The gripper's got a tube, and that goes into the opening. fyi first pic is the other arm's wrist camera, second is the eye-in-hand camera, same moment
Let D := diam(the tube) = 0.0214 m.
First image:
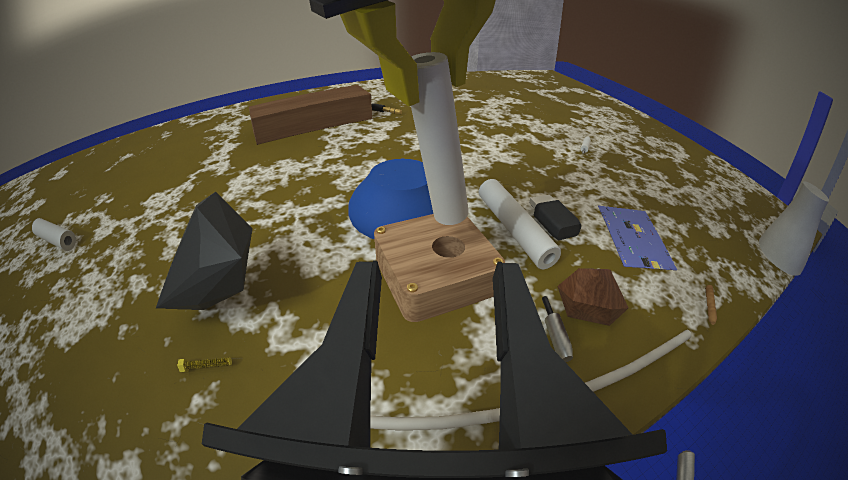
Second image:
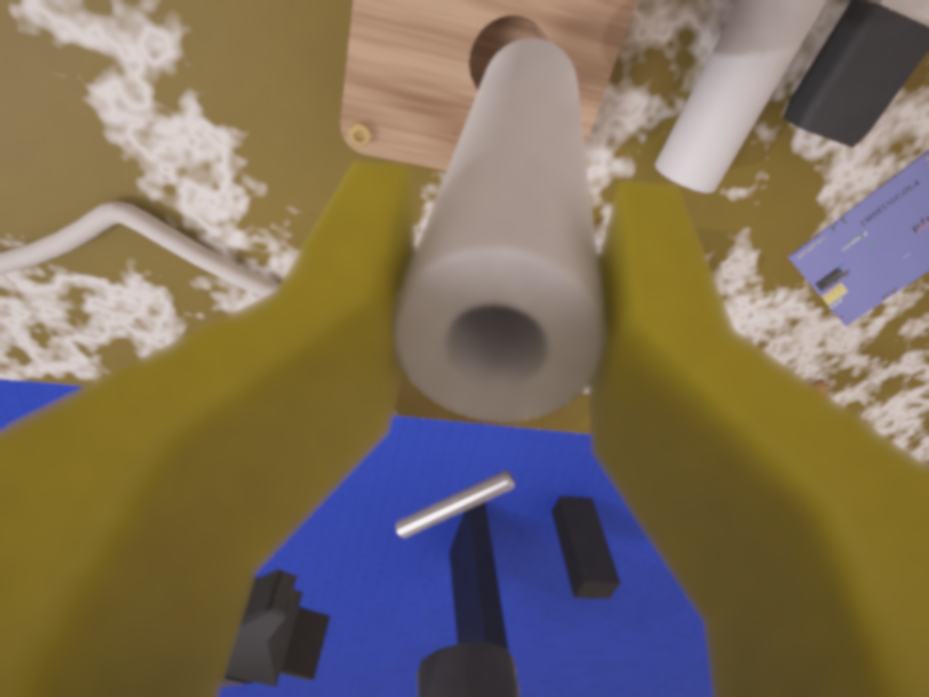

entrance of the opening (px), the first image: (448, 246)
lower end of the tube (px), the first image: (451, 212)
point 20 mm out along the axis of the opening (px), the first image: (450, 221)
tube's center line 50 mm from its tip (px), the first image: (439, 143)
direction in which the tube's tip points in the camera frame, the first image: [0.17, 0.68, 0.71]
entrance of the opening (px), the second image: (510, 62)
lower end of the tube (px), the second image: (529, 90)
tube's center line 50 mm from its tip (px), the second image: (519, 171)
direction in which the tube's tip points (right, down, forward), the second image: [0.12, -0.61, 0.78]
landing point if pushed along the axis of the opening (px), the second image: (510, 62)
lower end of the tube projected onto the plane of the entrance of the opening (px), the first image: (448, 246)

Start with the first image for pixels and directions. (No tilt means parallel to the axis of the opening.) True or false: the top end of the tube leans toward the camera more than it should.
True

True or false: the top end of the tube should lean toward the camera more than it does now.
False

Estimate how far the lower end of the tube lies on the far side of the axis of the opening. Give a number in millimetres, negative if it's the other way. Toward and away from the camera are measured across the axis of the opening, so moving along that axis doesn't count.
+0.1
